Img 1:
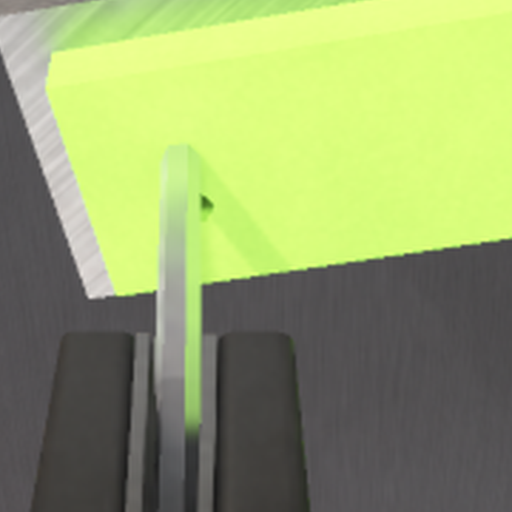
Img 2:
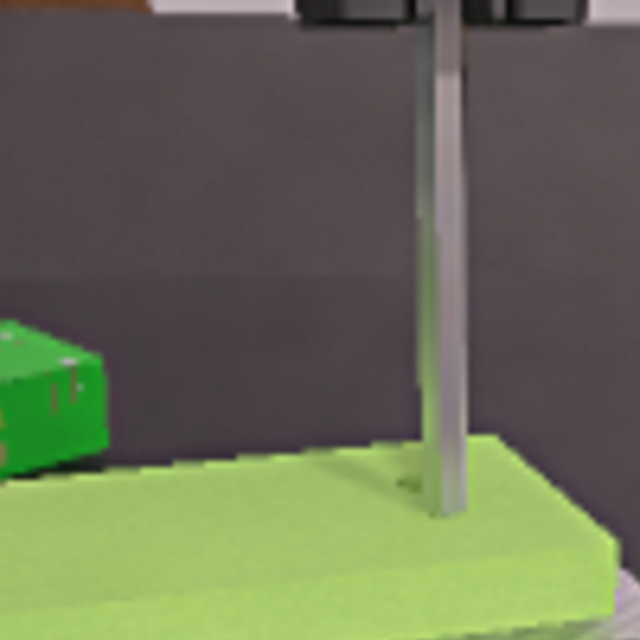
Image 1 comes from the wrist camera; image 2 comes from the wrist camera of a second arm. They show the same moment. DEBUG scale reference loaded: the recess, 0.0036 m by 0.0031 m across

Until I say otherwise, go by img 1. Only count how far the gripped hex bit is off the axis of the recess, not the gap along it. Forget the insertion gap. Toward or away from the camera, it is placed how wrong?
Too much toward the camera

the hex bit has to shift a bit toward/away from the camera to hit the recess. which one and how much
away, 5.2 mm

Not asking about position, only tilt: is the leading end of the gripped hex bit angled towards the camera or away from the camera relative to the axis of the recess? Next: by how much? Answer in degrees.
1° away

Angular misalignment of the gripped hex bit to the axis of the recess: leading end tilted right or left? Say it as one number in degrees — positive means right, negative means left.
-2

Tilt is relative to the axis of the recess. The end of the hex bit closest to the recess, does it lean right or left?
It leans left.

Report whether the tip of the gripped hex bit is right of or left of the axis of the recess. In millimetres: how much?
1.3 mm left

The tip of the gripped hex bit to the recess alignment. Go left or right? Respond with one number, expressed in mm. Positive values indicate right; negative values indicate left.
1.3
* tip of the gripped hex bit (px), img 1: (180, 157)
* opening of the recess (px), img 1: (193, 208)
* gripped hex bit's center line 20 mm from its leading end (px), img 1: (178, 317)
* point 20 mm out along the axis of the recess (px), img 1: (182, 374)
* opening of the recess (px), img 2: (420, 484)
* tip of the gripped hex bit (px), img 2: (446, 509)
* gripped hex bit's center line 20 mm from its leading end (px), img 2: (442, 204)
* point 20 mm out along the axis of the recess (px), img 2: (425, 184)
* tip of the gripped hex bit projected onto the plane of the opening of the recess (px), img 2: (445, 512)
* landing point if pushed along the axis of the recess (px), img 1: (180, 155)
